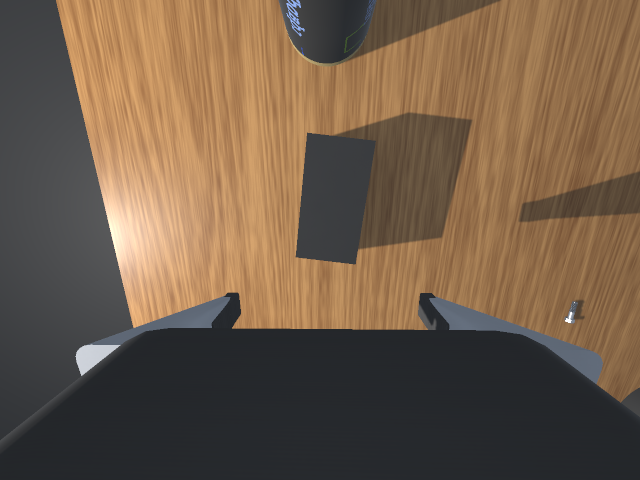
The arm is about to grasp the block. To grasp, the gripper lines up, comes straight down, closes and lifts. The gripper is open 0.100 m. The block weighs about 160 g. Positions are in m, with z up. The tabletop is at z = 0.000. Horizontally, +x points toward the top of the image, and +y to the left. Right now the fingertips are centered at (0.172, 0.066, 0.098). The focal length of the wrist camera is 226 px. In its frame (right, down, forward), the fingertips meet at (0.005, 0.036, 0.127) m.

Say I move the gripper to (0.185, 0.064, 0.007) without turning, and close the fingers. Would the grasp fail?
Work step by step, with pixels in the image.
Open fingertips: (277, 241) and (384, 240)
Their height above the table: 0.007 m
Way in: clear.
The fingers overlap it by 0.032 m from their tips.
Width at the pads: 0.050 m
Once gripped, the pads press on it head-on.
Weight: about 160 g
Center of mass: (332, 201), 0.039 m horizontally from the middle of where it's gripped
The pads can hold that.
Answer: No
